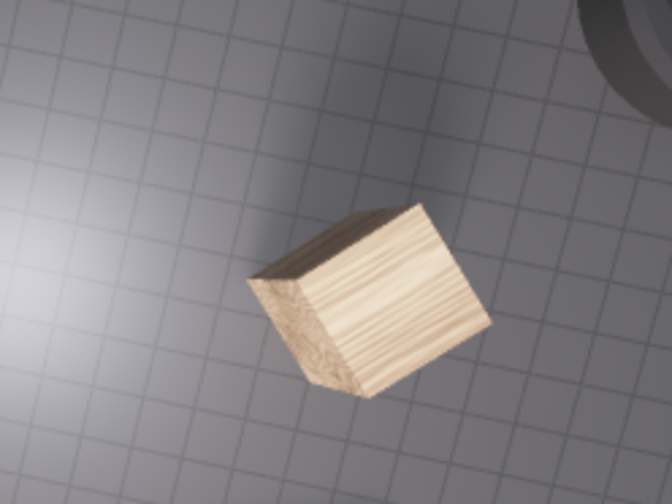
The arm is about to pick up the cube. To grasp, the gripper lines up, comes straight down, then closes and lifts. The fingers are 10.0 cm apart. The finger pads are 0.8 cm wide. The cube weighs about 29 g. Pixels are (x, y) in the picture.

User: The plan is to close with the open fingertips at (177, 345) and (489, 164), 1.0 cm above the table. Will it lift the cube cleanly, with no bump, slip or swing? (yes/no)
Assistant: yes
